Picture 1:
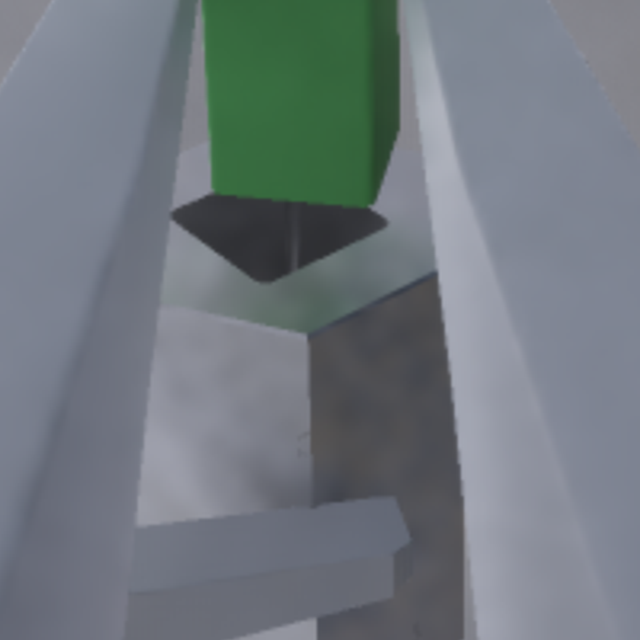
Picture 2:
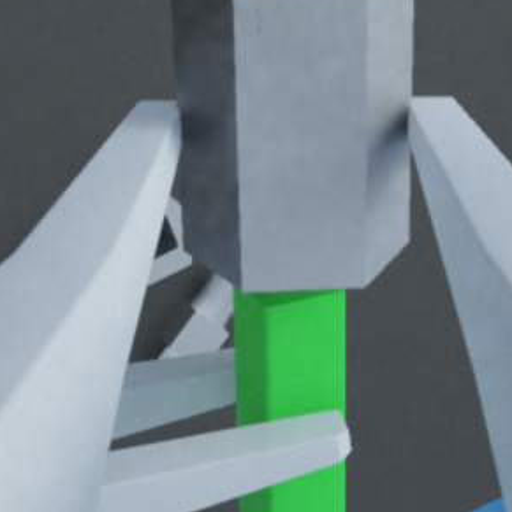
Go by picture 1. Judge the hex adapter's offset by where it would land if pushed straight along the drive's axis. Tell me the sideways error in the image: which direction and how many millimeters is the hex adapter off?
Left, 2.5 mm
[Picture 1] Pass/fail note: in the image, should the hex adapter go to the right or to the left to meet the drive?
To the right
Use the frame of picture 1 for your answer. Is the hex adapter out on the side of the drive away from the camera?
Yes
